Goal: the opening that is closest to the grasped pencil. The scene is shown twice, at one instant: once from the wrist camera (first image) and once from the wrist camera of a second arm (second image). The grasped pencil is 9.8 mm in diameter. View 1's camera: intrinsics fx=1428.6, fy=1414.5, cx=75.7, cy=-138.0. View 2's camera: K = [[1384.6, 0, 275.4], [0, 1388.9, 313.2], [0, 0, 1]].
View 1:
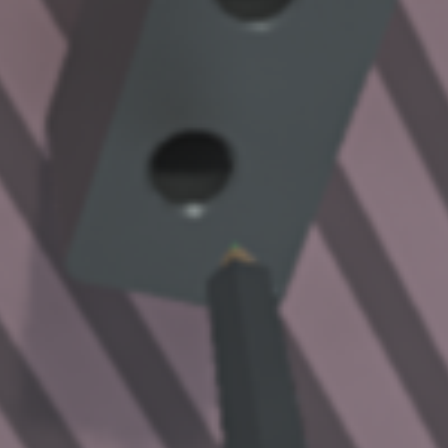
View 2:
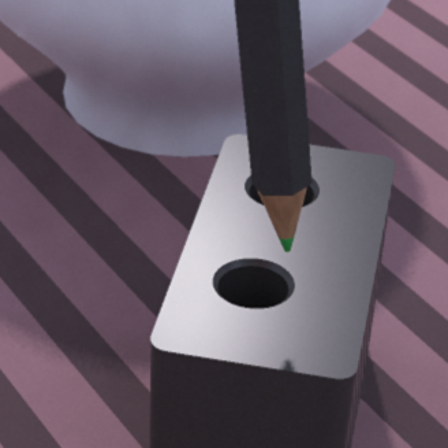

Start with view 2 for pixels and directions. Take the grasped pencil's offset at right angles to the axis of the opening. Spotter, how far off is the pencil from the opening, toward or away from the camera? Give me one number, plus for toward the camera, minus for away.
+5.4 mm

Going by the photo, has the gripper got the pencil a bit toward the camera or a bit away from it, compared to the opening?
A bit toward the camera, 5.4 mm.

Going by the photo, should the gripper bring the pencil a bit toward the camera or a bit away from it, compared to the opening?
A bit away from the camera, 5.4 mm.

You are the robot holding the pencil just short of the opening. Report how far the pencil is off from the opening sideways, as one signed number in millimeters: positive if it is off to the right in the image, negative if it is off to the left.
+5.3 mm

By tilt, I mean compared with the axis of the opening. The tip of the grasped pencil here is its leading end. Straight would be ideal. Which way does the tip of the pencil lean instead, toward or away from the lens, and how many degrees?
Toward the lens, 5°

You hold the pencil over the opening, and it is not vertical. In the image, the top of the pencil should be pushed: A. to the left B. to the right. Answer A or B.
B

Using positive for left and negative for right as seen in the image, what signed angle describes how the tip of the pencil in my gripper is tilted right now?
-9°

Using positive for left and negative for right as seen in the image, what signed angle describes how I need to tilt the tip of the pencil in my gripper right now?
9°
